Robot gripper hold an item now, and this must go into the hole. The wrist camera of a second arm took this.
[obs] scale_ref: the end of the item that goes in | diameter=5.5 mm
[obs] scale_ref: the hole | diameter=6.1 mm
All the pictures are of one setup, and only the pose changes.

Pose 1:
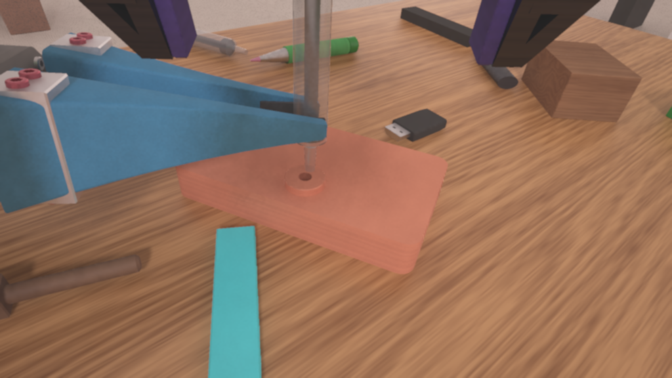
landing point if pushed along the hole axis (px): (309, 174)

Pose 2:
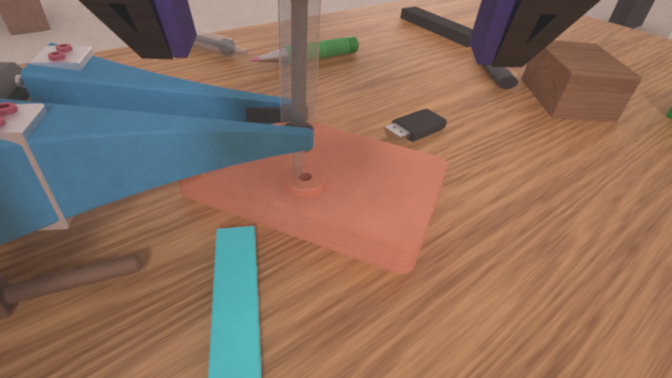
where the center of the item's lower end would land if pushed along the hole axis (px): (297, 176)

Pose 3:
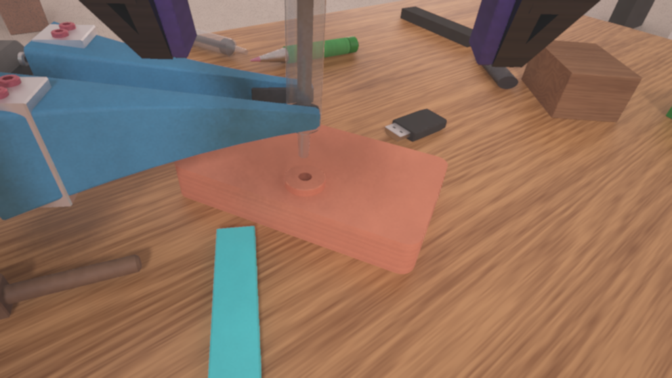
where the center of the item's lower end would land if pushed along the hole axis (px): (303, 172)

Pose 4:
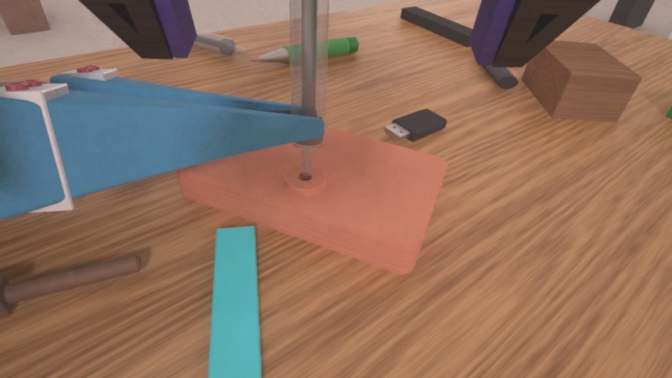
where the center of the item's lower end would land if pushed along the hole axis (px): (307, 176)

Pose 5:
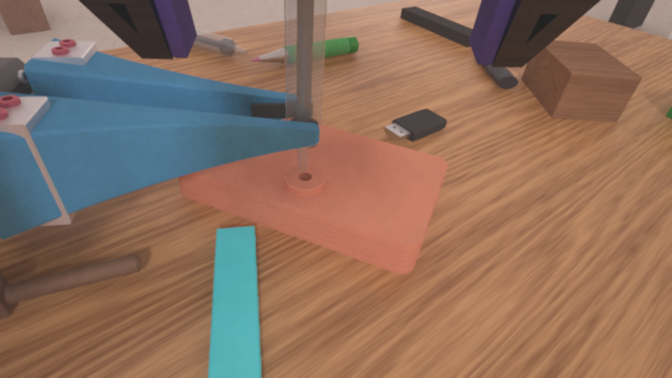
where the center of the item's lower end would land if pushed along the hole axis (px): (302, 176)

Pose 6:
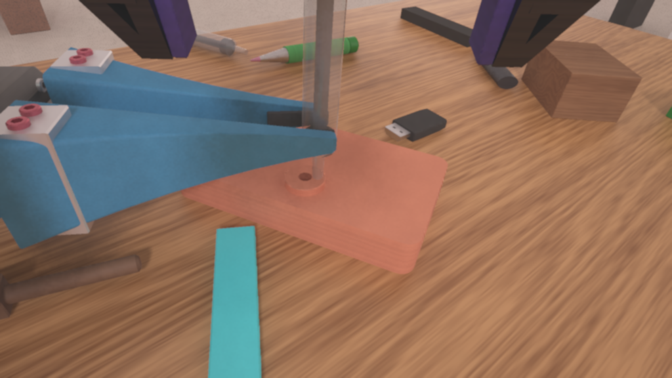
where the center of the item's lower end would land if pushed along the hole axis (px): (317, 181)

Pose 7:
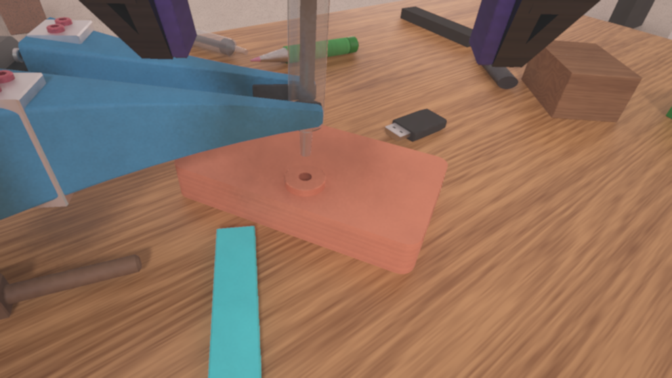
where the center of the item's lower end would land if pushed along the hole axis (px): (305, 176)

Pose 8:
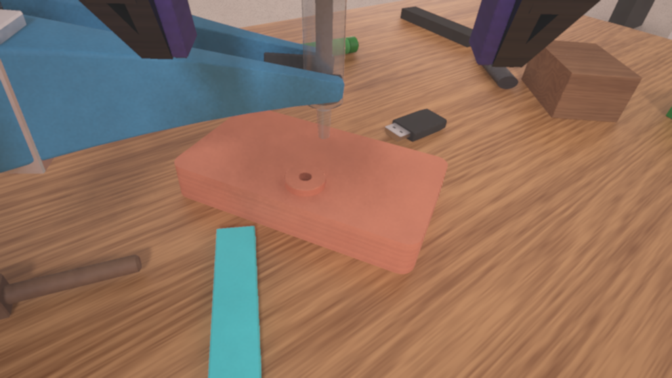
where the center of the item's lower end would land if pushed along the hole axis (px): (321, 189)
